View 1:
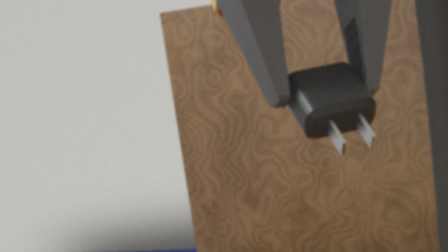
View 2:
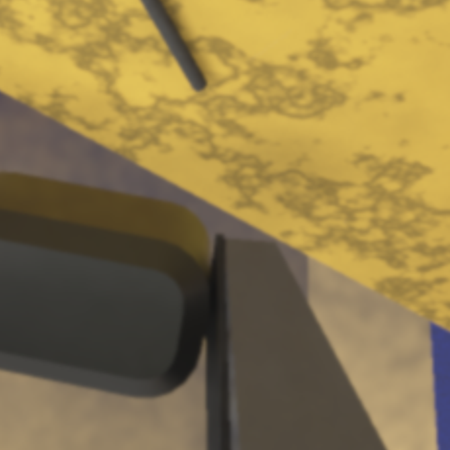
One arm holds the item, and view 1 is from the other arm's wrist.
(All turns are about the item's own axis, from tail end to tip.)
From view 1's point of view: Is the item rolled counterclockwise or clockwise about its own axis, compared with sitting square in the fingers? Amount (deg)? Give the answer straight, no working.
counterclockwise, 6°

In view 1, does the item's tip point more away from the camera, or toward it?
toward

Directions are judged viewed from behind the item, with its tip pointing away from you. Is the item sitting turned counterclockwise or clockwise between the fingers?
clockwise
